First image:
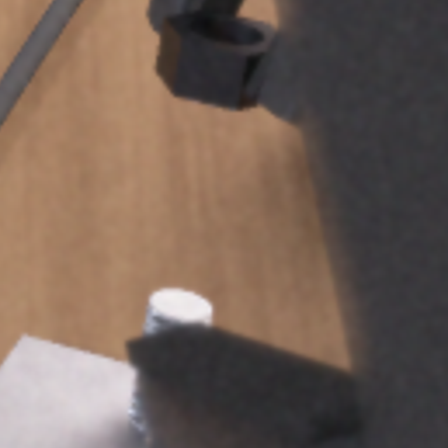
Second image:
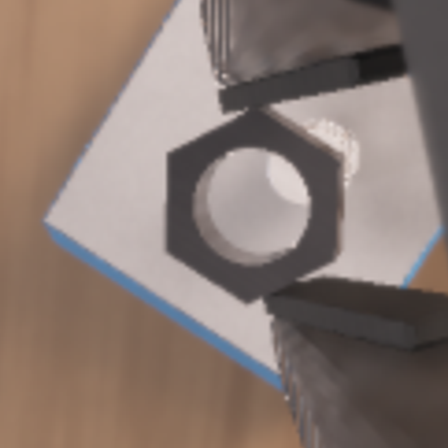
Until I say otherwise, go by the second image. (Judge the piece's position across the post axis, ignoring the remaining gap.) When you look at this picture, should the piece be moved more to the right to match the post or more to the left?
right

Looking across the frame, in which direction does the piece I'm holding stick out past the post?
To the left.
